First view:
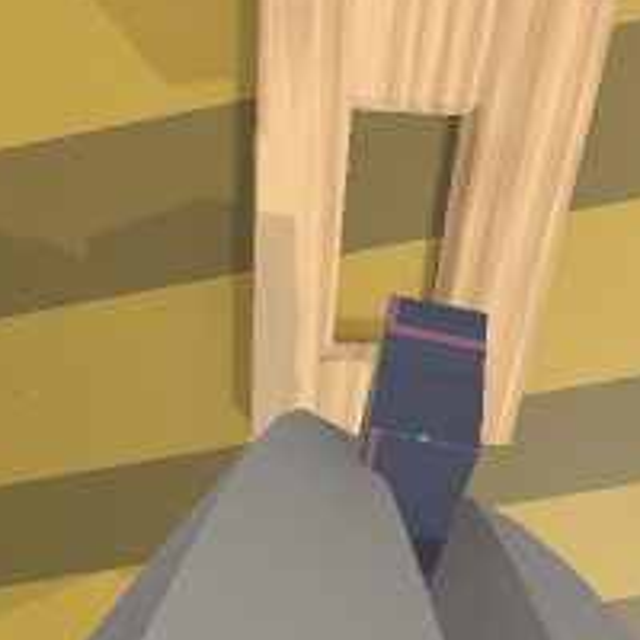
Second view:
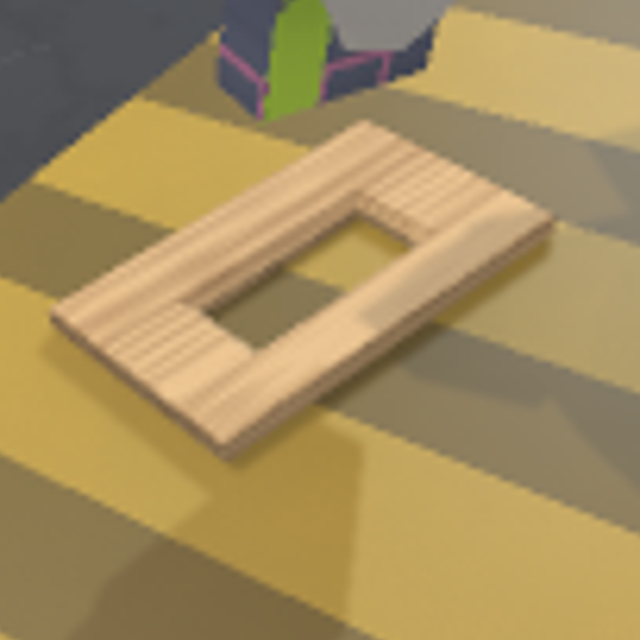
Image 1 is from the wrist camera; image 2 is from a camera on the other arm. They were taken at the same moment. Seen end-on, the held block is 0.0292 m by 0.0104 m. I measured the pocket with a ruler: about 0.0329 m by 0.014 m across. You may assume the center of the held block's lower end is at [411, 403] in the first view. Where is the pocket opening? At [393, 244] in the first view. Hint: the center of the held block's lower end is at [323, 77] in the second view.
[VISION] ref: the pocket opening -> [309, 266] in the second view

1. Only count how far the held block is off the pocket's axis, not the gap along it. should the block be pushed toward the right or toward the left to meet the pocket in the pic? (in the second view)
toward the left
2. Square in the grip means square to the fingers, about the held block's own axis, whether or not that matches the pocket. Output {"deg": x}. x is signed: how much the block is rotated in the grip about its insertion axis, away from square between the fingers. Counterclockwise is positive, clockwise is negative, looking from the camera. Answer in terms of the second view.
{"deg": 26.8}
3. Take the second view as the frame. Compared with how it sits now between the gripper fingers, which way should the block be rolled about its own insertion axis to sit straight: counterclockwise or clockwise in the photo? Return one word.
clockwise
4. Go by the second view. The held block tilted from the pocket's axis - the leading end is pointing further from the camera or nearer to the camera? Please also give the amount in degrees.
further, 2.0°
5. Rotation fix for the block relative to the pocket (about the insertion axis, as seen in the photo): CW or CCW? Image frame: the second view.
CCW
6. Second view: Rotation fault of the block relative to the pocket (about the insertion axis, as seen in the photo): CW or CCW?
CW
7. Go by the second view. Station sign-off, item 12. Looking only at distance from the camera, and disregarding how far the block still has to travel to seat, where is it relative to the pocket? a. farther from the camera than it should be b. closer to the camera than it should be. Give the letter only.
a
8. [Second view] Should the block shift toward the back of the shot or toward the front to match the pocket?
Toward the front
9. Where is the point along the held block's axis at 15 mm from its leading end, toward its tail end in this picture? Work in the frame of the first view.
[399, 499]
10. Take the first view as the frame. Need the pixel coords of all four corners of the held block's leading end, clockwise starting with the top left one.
[390, 292], [487, 311], [427, 493], [349, 477]
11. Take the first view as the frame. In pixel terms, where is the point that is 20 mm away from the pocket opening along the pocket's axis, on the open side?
[410, 317]
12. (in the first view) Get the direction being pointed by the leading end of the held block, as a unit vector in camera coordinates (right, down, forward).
[0.14, -0.77, 0.62]
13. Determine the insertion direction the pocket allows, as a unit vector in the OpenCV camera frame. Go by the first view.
[-0.05, -0.67, 0.74]
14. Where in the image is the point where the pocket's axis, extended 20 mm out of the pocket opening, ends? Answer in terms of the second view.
[295, 153]
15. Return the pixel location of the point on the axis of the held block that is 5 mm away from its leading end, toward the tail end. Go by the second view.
[329, 45]
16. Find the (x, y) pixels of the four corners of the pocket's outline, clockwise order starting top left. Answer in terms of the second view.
[195, 300], [356, 198], [420, 234], [256, 342]
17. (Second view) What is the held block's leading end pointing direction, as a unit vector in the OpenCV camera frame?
[-0.13, 0.71, 0.70]
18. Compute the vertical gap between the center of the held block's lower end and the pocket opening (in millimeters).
29 mm
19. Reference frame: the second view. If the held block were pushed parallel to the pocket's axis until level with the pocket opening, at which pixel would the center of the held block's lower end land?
[340, 247]
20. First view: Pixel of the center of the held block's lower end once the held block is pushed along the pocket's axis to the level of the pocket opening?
[386, 287]
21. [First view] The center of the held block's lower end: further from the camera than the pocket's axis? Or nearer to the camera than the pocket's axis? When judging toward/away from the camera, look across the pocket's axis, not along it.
further
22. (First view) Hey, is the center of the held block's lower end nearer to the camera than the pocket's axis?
no
